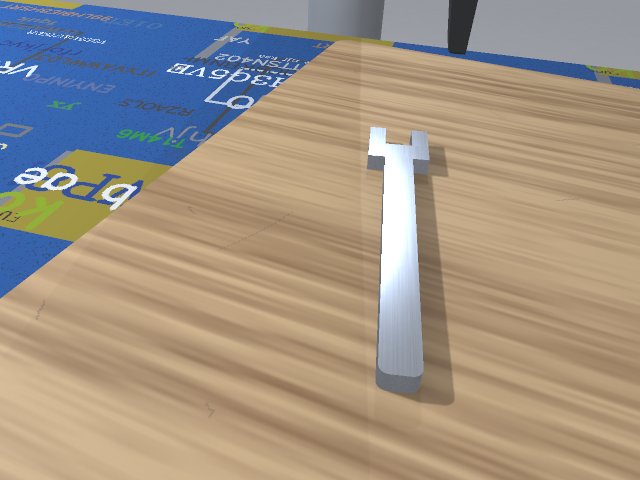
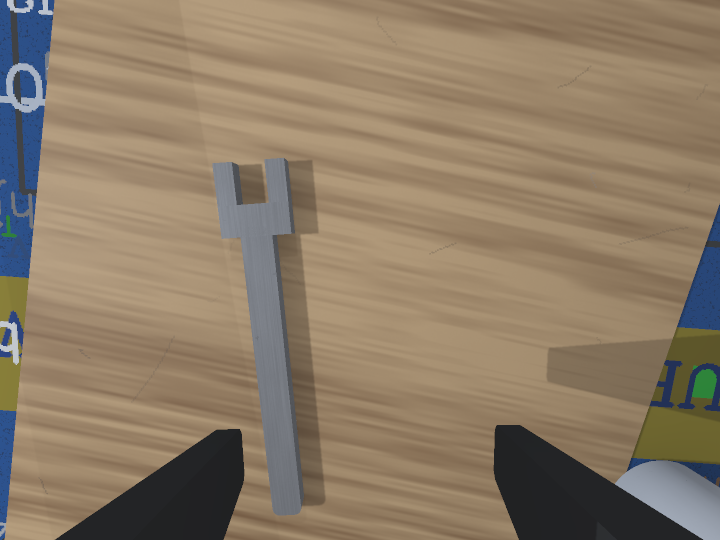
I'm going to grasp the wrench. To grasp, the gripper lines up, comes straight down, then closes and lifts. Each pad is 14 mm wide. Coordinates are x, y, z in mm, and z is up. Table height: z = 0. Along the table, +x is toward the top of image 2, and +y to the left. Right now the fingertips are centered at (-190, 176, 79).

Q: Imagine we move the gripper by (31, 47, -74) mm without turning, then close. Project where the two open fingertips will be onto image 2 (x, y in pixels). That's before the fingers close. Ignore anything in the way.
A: (192, 281) and (330, 278)

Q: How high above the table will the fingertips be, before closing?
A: 5 mm

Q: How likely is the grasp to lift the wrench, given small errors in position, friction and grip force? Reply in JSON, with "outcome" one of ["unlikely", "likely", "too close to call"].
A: {"outcome": "likely"}

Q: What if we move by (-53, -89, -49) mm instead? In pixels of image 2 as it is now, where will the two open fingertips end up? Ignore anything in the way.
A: (509, 498) and (665, 496)

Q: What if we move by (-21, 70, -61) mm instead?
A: (130, 404) and (274, 402)

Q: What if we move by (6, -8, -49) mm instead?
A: (305, 355) and (468, 352)
